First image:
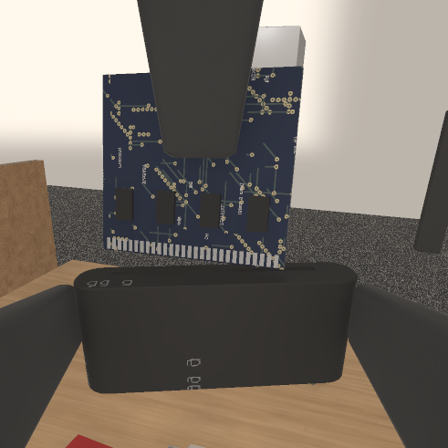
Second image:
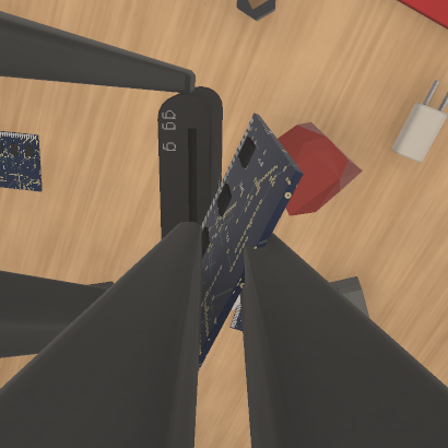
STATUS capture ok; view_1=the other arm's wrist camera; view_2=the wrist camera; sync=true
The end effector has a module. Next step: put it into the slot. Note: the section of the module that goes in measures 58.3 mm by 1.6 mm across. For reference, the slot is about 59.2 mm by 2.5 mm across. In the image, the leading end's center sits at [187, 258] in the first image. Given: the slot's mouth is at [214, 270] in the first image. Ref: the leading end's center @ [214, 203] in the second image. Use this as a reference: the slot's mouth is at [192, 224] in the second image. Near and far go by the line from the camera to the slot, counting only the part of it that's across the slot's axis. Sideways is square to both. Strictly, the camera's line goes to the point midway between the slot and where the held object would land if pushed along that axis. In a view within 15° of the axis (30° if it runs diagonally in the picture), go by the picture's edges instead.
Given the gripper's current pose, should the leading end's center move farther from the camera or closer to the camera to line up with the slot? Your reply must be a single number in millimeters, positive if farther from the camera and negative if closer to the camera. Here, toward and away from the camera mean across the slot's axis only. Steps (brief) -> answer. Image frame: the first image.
The first image: leading end at [187, 258], slot at [214, 270]
The second image: leading end at [214, 203], slot at [192, 224]
Let g be the gap along the axis, d the offset away from the first image's camera, and s the offset to the right in the first image
s ≈ -8.0 mm
In the first image it looks 3.7 mm out along the axis: 0.93 g + 0.37 d + 0.01 s = 3.7
In the second image it looks 3.2 mm across the axis (right is positive): 0.94 d + 0.35 s = 3.2
Solving: g = 1.5 mm, d = 6.4 mm
=> -6.4

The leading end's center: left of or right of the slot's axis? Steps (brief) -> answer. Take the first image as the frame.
Leading end at [187, 258], slot at [214, 270]
Gap along the axis ≈ 1.6 mm
Pushed straight in, it lands at [187, 263]
Its miss has a component of 26.9 px left
Scale that way ≈ 3.37 px/mm
Offset = 26.9 / 3.37 = 8.0 mm
=> Left

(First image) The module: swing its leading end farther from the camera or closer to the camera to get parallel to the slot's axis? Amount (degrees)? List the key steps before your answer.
Leading end at [187, 258]
20 mm back along its center line: [190, 191]
If it were straight, that would be at [185, 192]
The difference has a component of 2.2 px farther from the camera
At about 0.64 px/mm, that's 2.2 / 0.64 = 3.4 mm
Its rear end leans asin(3.4 / 20) = 10° that way, so its leading end points closer to the camera
=> Farther, 10°

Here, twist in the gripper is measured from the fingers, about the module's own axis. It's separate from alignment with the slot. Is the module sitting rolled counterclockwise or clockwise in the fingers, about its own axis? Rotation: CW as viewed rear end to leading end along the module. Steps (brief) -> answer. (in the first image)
Across its leading end, its midline runs from [107, 249] to [280, 269]
Square in the fingers, that would run from [91, 254] to [278, 261]
So it's rolled about 25° clockwise
=> Clockwise

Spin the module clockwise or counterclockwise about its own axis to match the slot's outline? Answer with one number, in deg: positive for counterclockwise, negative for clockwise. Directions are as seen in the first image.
23

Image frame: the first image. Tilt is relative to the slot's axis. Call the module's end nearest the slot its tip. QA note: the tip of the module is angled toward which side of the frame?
Left
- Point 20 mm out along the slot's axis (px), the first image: [215, 202]
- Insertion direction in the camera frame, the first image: [0.00, 0.93, 0.38]
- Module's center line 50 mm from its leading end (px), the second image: [228, 298]
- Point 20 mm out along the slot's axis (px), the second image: [181, 251]
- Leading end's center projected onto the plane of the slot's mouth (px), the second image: [214, 201]

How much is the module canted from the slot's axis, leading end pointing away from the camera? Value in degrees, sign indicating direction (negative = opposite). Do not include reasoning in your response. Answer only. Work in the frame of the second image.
0
